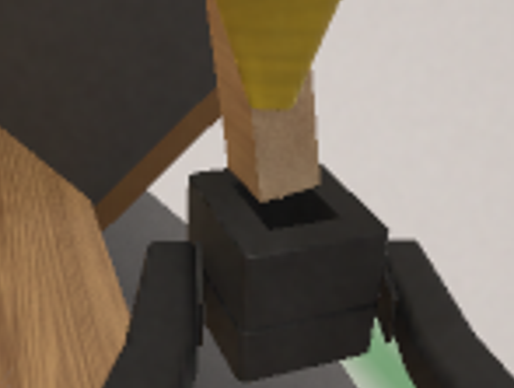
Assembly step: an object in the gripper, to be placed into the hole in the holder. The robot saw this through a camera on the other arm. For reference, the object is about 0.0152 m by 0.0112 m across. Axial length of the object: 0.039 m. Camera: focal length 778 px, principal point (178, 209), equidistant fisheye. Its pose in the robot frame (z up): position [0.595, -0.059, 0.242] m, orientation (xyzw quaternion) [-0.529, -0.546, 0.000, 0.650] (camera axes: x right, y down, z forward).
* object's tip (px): (272, 178)
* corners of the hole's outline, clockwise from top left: (230, 183), (298, 173), (341, 218), (268, 230)
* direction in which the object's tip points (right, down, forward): [0.14, 0.86, 0.50]
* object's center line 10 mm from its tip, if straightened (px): (275, 126)
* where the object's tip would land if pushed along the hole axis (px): (272, 189)

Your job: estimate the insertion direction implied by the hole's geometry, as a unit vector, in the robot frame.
[0.16, 0.72, -0.67]

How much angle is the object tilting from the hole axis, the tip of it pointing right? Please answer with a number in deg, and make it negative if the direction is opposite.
+8

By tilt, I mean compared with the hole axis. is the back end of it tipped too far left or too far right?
left

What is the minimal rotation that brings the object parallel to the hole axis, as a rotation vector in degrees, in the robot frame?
[-8, 3, 1]

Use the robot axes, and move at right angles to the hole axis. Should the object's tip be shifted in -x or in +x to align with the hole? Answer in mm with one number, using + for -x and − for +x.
-4.5

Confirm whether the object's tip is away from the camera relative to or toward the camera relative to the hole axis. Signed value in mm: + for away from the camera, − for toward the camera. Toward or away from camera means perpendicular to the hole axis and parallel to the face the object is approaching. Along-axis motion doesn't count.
+3.9

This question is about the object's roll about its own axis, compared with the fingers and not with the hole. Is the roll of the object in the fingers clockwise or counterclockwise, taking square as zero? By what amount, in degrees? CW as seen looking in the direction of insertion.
22° counterclockwise

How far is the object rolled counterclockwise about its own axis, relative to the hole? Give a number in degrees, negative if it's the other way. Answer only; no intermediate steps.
+1
